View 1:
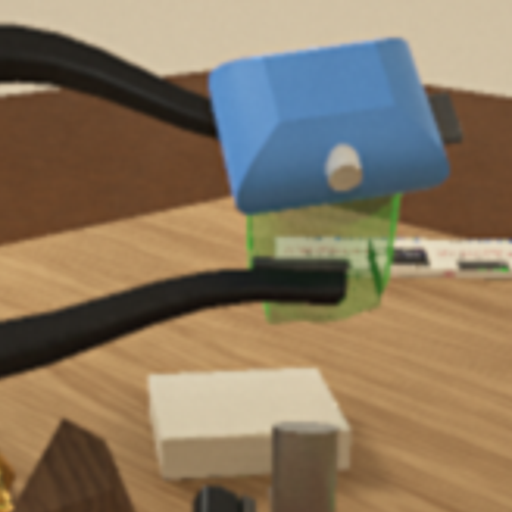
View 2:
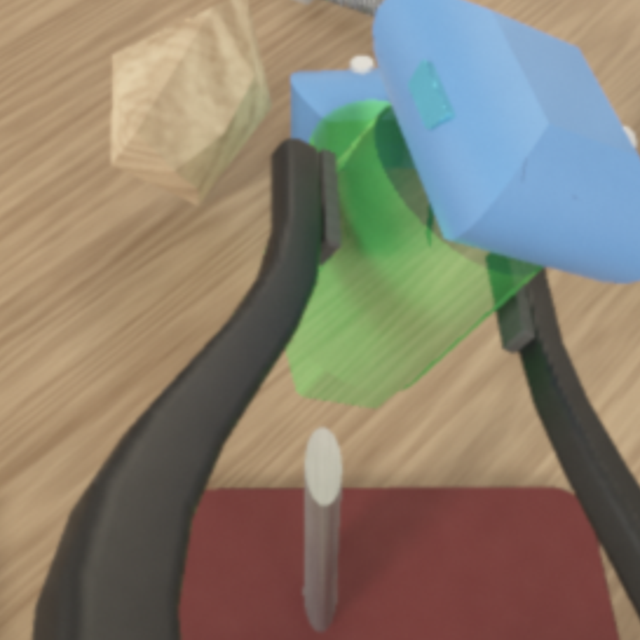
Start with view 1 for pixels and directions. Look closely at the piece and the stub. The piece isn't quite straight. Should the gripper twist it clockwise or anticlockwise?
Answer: clockwise
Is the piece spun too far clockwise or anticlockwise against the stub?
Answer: anticlockwise
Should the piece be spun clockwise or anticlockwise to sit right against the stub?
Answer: clockwise
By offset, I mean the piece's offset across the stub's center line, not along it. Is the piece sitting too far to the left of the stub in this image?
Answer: No
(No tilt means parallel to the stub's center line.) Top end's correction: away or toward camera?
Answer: away
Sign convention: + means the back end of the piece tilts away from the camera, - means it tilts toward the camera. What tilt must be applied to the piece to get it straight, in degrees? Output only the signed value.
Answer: +33
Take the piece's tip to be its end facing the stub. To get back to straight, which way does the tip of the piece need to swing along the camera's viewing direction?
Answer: Toward the camera
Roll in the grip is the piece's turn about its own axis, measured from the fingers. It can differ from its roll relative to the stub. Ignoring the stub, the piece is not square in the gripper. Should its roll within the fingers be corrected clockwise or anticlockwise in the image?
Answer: Clockwise
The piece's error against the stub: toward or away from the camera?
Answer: Away
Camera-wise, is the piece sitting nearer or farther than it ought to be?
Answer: farther
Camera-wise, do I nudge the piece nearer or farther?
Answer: nearer
